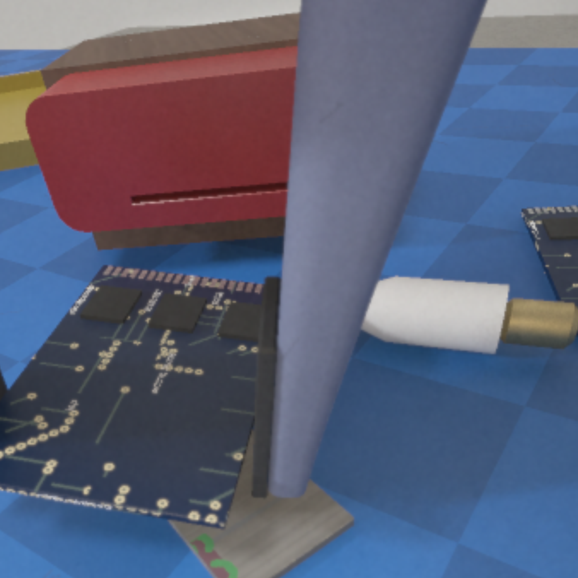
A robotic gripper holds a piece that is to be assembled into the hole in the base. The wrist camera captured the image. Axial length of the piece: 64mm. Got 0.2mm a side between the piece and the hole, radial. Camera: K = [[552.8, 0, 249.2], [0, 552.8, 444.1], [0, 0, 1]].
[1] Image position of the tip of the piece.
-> (195, 278)

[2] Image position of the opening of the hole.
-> (211, 193)

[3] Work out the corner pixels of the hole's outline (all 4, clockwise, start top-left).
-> (130, 196), (293, 182), (293, 189), (132, 204)

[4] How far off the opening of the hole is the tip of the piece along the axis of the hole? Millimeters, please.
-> 34.8 mm

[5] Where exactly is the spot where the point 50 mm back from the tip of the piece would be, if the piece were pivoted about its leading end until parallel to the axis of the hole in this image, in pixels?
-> (150, 435)

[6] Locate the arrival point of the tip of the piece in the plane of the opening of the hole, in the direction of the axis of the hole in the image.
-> (213, 213)

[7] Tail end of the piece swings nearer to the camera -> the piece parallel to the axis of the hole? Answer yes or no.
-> Yes

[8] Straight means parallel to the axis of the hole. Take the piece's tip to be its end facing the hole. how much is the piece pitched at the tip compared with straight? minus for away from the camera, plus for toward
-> +3.2°

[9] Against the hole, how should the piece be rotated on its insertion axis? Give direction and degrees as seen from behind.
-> Anticlockwise 7.7°

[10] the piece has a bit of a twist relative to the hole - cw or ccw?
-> cw

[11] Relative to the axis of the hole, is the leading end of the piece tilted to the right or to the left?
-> Right

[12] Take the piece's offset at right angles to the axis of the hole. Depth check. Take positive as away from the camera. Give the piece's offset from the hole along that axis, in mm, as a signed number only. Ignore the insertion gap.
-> +4.9

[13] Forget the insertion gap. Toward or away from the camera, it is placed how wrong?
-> Too far away from the camera
